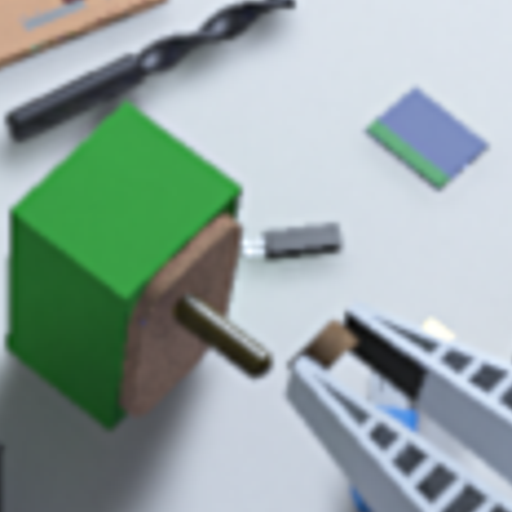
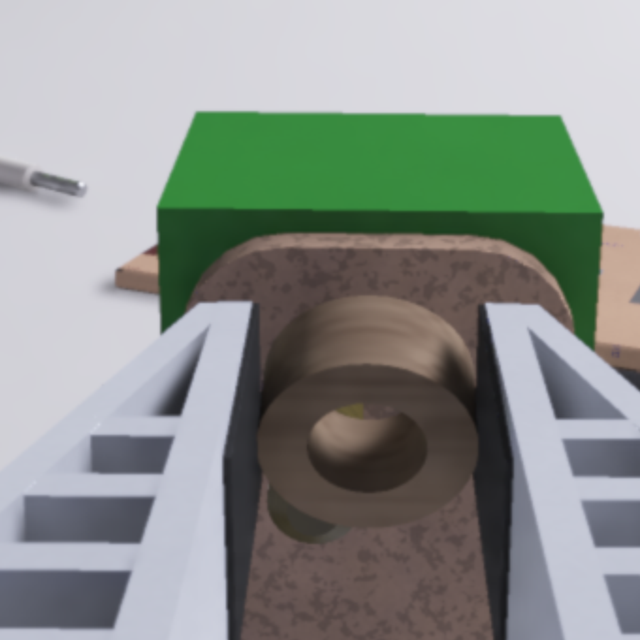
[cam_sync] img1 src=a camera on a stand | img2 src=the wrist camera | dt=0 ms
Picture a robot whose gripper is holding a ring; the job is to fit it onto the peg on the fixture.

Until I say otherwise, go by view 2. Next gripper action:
Tilt the ring's tail end 16 degrees nearer to the camera, pivoting on its leading end. Move the ring 4.4 mm to the left and 17.6 mm further from the camera. Then slide it straight on.
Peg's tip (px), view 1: [267, 371]
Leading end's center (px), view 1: [310, 341]
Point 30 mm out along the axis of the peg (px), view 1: [351, 435]
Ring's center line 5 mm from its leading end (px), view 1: [323, 354]
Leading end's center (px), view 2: [369, 377]
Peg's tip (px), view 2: [313, 512]
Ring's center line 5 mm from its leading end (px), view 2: [368, 416]
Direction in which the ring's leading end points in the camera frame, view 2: [0.03, -0.59, 0.80]
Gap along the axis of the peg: 8.2 mm
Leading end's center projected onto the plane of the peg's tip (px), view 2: [369, 339]
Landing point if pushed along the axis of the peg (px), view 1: [287, 323]
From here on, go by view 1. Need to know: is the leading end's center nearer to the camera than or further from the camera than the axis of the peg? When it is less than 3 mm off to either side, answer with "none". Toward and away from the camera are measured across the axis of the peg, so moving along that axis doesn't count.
Nearer
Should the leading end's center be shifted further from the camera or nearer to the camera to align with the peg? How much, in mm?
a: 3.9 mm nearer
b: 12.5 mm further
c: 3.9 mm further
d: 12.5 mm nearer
b
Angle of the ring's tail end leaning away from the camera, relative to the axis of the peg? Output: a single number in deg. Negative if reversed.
14
